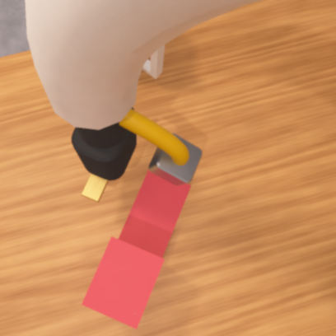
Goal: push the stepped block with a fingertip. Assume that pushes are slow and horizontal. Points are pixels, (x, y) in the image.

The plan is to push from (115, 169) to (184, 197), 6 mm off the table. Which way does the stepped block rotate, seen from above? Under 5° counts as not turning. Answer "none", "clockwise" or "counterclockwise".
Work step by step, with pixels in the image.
In the image, it goes mostly right.
The center of mass is at (131, 266).
The push's line passes above the center of mass.
Pushing right, above the center of mass, turns it clockwise.
Answer: clockwise
